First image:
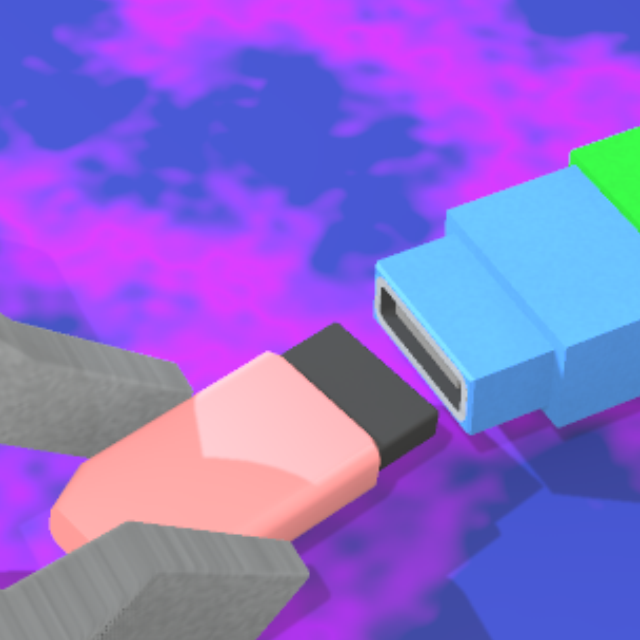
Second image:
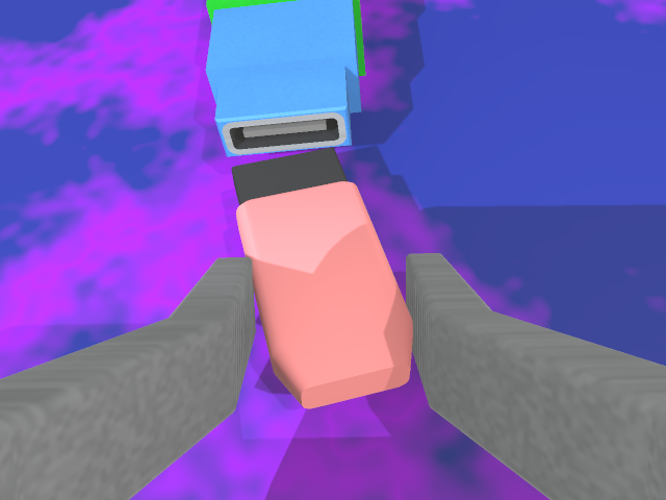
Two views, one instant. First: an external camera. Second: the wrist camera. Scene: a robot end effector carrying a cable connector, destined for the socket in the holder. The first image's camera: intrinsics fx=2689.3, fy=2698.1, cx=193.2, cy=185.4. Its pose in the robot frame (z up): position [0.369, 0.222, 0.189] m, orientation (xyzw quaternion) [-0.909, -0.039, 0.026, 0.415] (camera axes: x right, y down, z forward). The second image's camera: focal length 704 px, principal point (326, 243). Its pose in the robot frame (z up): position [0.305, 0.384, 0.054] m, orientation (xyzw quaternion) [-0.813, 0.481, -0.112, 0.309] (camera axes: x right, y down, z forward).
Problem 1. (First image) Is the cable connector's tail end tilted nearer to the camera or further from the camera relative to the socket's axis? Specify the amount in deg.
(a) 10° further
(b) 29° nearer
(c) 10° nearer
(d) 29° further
c

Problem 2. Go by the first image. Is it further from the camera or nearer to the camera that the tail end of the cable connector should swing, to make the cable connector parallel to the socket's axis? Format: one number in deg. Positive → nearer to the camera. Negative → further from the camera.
-10

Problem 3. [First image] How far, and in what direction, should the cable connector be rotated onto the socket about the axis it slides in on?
6 degrees counterclockwise

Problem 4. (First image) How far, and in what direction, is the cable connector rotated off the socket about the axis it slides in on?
6 degrees clockwise

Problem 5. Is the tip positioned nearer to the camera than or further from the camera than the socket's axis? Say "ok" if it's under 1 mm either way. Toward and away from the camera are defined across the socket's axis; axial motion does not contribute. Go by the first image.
Further

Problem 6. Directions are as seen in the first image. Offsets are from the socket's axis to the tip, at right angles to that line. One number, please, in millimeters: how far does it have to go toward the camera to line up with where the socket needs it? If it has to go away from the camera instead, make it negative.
+3 mm
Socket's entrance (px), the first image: (420, 348)
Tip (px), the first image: (385, 377)
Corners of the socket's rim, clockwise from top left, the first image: (381, 283), (462, 382), (459, 414), (380, 315)
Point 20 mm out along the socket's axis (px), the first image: (264, 406)
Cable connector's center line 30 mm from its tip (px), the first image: (186, 502)
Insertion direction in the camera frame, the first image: [0.89, -0.30, 0.33]
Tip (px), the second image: (283, 165)
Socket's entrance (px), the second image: (284, 134)
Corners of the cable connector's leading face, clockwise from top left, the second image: (230, 165), (334, 145), (334, 165), (234, 185)
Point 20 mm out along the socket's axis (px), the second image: (281, 226)
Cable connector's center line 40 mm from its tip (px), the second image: (349, 365)
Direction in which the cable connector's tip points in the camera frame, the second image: [-0.25, -0.73, 0.63]
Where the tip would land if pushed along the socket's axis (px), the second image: (284, 148)
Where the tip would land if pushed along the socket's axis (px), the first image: (416, 365)
